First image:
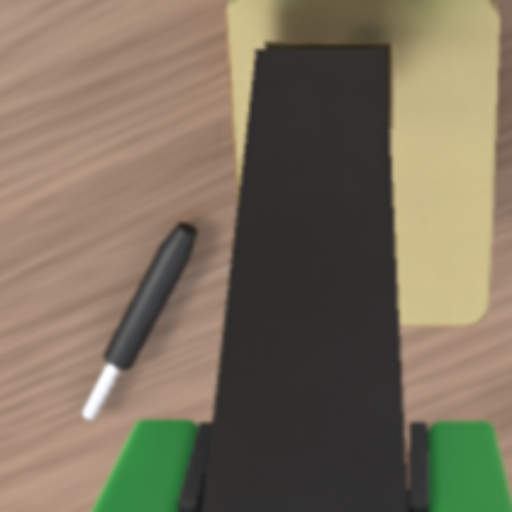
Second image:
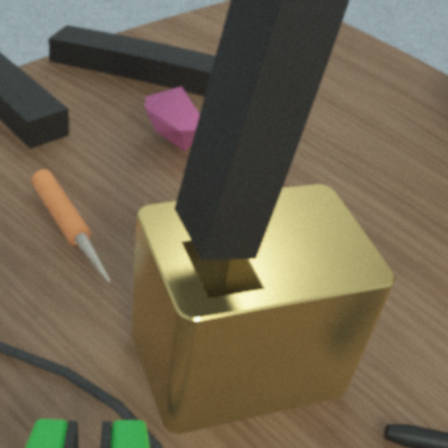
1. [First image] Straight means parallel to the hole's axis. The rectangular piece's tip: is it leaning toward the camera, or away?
toward
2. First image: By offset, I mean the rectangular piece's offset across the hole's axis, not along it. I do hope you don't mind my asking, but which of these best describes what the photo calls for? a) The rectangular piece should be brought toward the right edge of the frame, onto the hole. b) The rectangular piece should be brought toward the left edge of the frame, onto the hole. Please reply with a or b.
a
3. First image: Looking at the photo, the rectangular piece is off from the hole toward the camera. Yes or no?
Yes
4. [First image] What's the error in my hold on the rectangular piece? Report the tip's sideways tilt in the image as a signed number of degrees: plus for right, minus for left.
-5°
